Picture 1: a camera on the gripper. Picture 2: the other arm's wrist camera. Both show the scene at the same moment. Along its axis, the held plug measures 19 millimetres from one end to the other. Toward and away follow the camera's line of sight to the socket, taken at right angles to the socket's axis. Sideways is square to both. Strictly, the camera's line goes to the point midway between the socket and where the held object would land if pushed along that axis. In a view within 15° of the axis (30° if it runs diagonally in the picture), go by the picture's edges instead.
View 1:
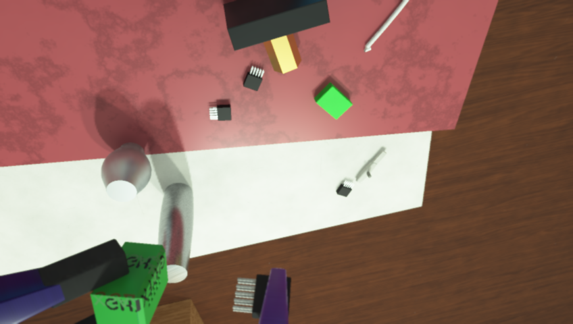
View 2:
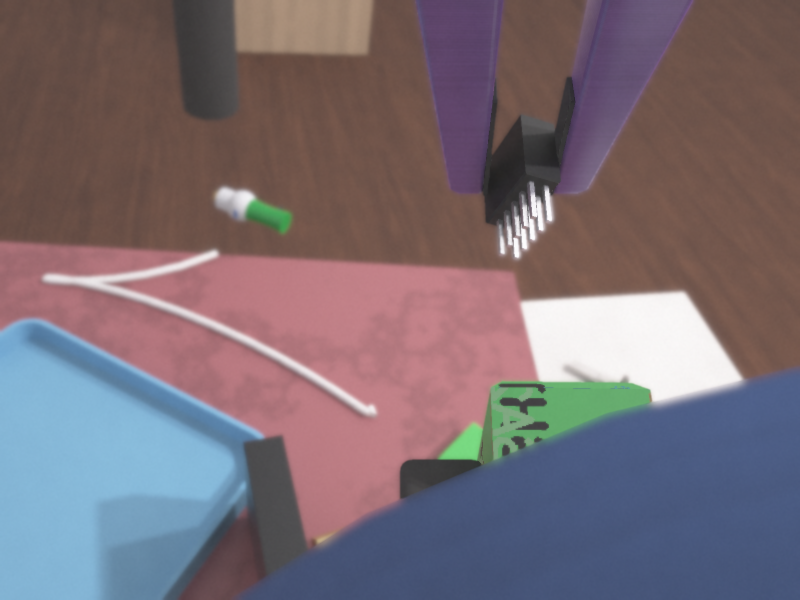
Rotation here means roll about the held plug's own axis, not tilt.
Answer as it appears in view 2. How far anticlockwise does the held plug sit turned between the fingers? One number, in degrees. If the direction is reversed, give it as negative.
-22
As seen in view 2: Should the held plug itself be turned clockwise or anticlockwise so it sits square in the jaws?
Anticlockwise
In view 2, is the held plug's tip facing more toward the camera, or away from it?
Toward
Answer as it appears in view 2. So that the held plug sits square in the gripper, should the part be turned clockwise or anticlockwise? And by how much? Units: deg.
Anticlockwise, 22°
